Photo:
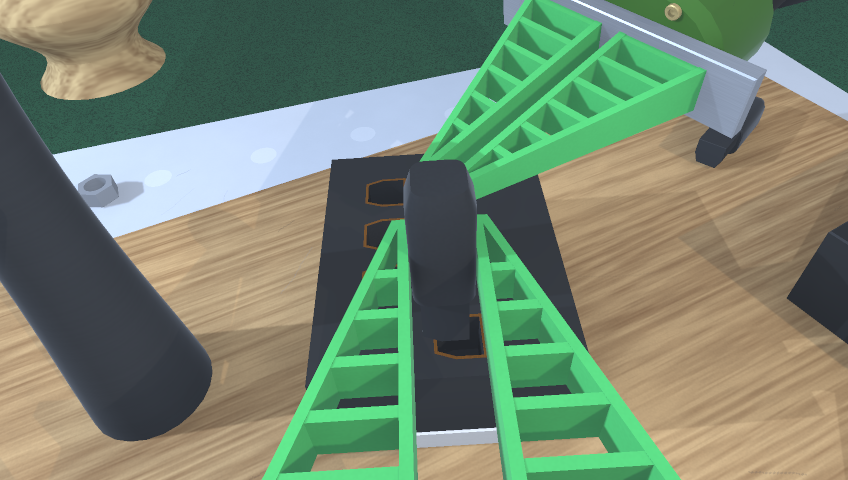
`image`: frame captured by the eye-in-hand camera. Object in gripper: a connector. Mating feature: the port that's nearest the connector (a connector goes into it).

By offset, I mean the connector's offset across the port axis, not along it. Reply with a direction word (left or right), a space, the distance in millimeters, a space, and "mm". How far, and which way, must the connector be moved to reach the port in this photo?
right 4.1 mm
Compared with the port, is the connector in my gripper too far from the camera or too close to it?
It's too close to the camera.
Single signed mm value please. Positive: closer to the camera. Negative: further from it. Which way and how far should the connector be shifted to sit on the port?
-0.6
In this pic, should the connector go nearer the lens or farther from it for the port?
Farther
